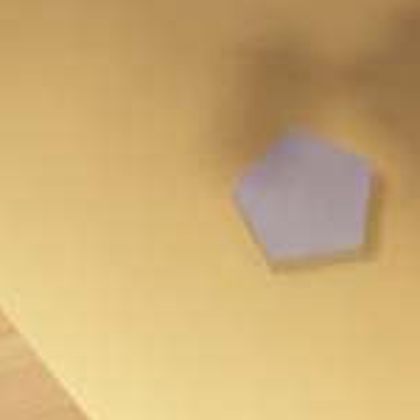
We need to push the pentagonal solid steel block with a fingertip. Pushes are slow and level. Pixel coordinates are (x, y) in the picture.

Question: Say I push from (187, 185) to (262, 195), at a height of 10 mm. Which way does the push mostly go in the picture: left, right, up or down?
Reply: right

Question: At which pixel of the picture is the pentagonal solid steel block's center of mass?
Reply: (306, 203)

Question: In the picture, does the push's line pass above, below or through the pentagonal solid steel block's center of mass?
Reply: Through it

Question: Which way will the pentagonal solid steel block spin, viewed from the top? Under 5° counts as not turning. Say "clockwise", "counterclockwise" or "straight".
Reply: straight
